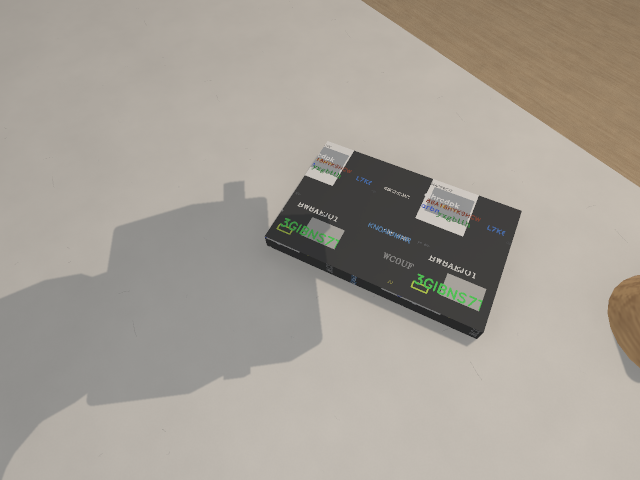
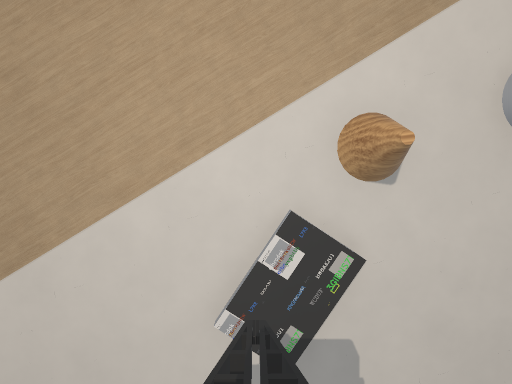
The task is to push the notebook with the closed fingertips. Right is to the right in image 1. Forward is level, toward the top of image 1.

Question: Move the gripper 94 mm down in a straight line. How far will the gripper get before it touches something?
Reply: All the way
